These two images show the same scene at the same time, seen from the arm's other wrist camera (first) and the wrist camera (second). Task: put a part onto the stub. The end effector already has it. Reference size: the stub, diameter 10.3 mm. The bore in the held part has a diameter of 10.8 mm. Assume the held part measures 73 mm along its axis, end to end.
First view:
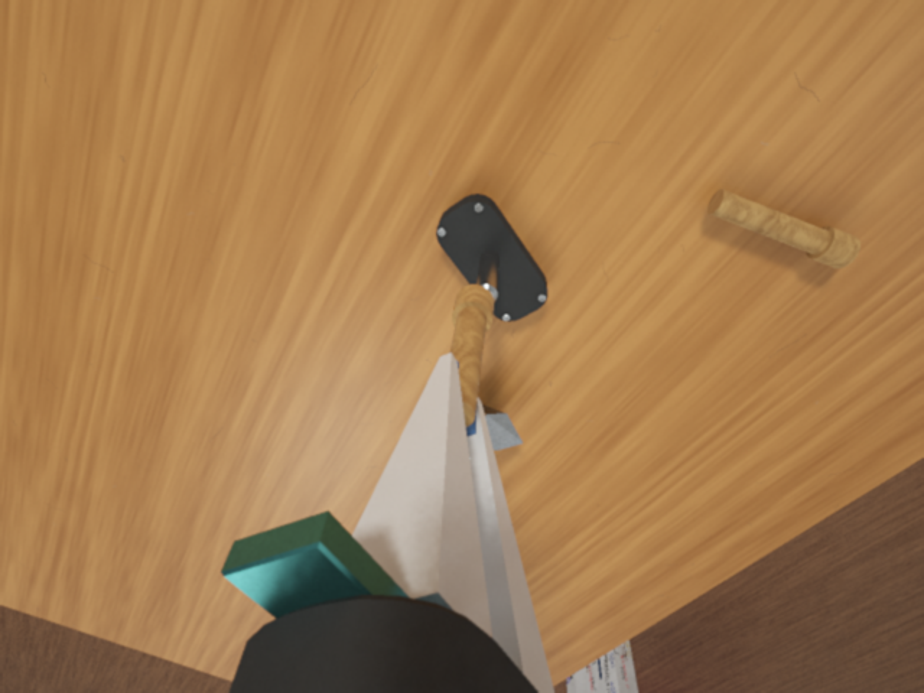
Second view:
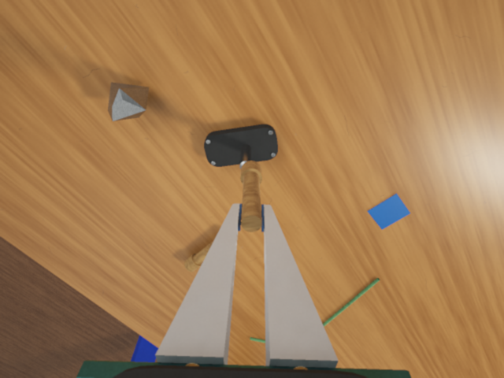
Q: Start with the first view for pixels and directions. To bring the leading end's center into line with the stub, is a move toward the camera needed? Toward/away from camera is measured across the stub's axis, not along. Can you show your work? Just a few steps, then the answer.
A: The first view: leading end at (474, 301), stub at (486, 296)
The second view: leading end at (251, 170), stub at (245, 167)
Let g be the gap along the axis, d the offset away from the first view's camera, and s the offset to the right in the first view
s ≈ -4.8 mm
In the first view it looks 2.6 mm out along the axis: 0.49 g + 0.87 d + 0.02 s = 2.6
In the second view it looks 2.1 mm out along the axis: 0.45 g - 0.45 d + 0.77 s = 2.1
Solving: g = 10.2 mm, d = -2.7 mm
So: No
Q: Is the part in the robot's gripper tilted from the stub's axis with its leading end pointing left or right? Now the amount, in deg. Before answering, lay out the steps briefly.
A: Leading end at (474, 301)
50 mm back along its center line: (463, 371)
If it were straight, that would be at (465, 369)
The difference has a component of 2.0 px left
At about 2.77 px/mm, that's 2.0 / 2.77 = 0.7 mm
Its tail end leans asin(0.7 / 50) = 1° that way, so its leading end points right
So: Right, 1°
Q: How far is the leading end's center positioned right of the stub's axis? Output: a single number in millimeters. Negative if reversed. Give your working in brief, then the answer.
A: Leading end at (474, 301), stub at (486, 296)
Gap along the axis ≈ 10.3 mm
Pushed straight on, it lands at (476, 290)
Its miss has a component of 10.5 px left
Scale that way ≈ 2.19 px/mm
Offset = 10.5 / 2.19 = 4.8 mm
So: -4.8
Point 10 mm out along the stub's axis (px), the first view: (485, 307)
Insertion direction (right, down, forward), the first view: [0.08, -0.55, 0.83]
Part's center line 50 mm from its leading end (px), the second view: (251, 203)
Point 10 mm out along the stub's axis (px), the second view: (245, 172)
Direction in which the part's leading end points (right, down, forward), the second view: [-0.01, -0.47, 0.88]
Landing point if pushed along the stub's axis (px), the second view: (251, 164)
